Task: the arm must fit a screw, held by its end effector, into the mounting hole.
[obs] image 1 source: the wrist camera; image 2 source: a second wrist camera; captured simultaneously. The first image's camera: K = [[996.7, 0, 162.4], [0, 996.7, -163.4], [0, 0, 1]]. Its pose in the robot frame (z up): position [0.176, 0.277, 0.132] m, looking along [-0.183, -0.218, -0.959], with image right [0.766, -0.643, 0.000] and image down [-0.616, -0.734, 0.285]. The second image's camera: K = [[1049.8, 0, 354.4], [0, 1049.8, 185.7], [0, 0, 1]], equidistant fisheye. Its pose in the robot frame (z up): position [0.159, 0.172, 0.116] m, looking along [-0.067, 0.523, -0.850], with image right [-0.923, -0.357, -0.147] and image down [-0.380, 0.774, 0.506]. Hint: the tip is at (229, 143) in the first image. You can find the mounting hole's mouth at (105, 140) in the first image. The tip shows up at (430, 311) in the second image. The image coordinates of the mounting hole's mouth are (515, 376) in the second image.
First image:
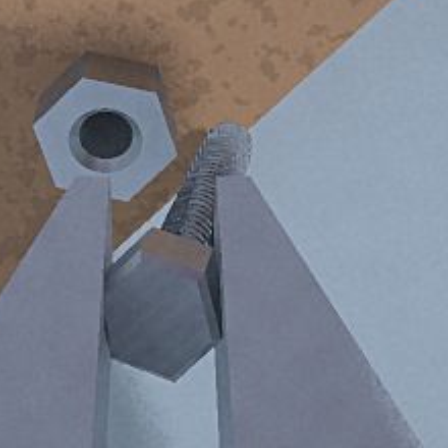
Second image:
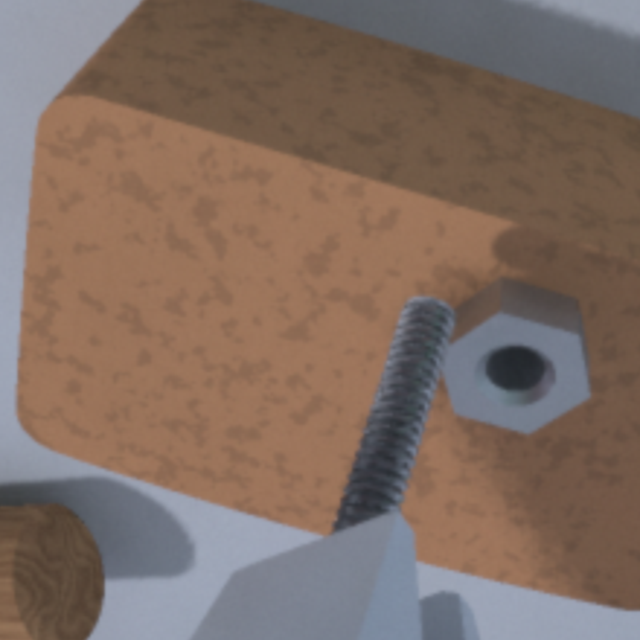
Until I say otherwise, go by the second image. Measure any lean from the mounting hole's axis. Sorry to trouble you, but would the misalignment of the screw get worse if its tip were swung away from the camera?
No
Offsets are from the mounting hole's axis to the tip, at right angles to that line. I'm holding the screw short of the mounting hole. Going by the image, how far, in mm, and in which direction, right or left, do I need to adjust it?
8.4 mm, right
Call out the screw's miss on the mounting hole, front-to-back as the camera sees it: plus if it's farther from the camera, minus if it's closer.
-10.3 mm
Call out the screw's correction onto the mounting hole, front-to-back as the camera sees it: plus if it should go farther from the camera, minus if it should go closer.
+10.3 mm
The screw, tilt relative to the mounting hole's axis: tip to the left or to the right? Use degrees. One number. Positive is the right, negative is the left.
8
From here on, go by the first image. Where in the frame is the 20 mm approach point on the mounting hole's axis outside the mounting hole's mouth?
(93, 271)
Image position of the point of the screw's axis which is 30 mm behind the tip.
(176, 270)
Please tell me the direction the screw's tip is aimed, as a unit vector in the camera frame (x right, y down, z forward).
[0.20, -0.01, 0.98]
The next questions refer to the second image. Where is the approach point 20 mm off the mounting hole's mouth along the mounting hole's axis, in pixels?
(507, 530)
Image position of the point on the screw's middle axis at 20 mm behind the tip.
(369, 511)
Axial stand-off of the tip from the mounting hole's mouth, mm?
4.1 mm
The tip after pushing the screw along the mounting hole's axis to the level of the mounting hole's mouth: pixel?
(434, 284)
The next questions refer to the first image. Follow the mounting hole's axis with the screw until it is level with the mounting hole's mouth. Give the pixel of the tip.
(227, 121)
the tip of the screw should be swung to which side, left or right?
left
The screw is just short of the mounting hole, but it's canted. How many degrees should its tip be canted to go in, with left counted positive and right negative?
+11°
